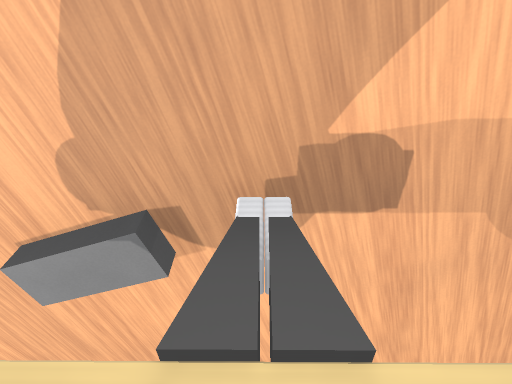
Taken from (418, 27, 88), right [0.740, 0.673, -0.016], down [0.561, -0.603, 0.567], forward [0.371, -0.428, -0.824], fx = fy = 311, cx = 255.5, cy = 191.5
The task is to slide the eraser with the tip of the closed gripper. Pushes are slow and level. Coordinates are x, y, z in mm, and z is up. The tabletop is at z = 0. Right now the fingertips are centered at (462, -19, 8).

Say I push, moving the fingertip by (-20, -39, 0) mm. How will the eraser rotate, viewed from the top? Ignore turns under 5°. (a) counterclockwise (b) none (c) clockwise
b

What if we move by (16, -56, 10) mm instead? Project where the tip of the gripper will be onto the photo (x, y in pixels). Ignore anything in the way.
(197, 333)

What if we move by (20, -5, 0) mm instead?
(294, 252)

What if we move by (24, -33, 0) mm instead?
(252, 293)

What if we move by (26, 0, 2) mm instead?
(317, 256)

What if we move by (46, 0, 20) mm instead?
(366, 327)

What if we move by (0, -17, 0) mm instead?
(231, 241)
